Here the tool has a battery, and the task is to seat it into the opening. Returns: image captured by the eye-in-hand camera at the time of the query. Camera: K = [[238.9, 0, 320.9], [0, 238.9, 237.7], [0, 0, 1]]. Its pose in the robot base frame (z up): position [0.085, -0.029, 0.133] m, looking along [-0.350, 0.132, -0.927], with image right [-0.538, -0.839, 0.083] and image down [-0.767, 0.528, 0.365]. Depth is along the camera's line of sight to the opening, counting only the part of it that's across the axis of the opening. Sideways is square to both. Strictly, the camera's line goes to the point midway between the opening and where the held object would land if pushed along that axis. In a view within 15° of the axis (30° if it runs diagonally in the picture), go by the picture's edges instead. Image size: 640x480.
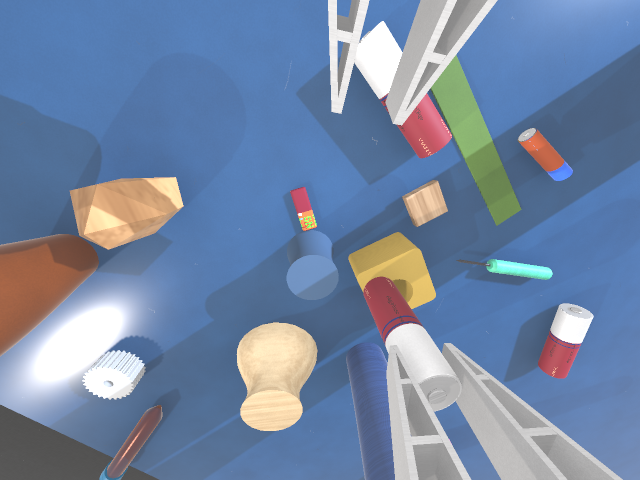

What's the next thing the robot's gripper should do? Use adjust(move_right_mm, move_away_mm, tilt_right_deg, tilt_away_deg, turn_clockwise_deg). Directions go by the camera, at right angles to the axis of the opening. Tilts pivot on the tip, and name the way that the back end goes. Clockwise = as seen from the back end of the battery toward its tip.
adjust(8.6, 11.4, 0, 0, 0)
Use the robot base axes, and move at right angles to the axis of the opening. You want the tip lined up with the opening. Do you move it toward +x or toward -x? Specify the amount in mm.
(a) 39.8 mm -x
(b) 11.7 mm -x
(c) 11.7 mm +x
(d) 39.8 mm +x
b
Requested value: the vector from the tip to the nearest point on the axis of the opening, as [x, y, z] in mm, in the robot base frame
[-11.7, -8.3, 0.0]
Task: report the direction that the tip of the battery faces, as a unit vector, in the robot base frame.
[0.00, 0.00, -1.00]
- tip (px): [379, 290]
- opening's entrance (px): [396, 294]
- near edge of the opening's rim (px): [389, 281]
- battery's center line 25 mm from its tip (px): [392, 315]
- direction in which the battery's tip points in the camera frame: [-0.09, -0.37, 0.93]
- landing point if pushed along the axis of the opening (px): [377, 288]
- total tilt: 0.1 degrees
